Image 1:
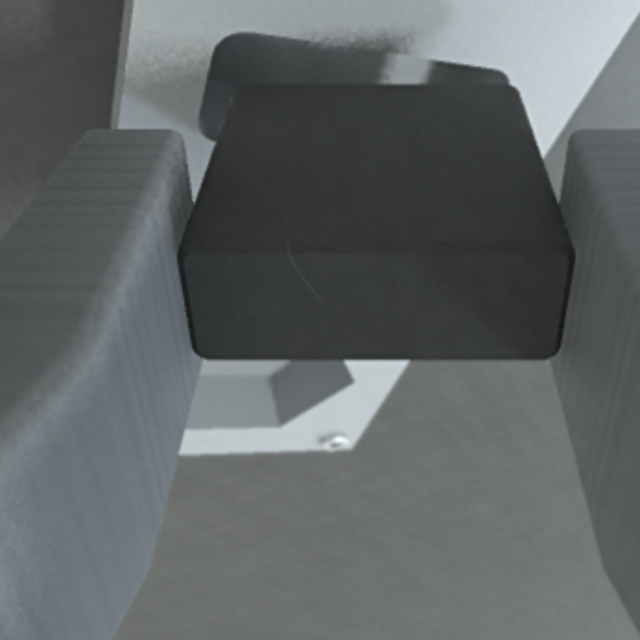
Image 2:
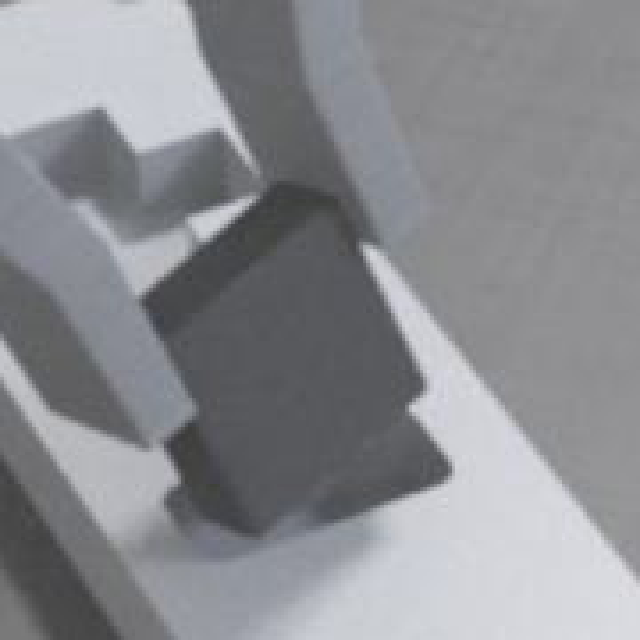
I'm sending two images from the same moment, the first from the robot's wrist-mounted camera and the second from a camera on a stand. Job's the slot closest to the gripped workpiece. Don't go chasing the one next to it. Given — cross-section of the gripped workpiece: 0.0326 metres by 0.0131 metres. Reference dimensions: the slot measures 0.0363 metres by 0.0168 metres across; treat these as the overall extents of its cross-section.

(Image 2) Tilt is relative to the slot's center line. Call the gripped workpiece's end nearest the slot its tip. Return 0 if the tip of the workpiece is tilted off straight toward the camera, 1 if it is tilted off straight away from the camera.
0
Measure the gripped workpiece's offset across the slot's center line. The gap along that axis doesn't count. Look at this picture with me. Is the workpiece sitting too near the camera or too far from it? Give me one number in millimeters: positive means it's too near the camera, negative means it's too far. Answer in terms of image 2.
-0.7 mm
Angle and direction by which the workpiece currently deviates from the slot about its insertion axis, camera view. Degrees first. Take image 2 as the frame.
17° counterclockwise
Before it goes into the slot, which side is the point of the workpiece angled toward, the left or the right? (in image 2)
It's angled toward the right.
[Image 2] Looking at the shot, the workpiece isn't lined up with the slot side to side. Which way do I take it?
Left
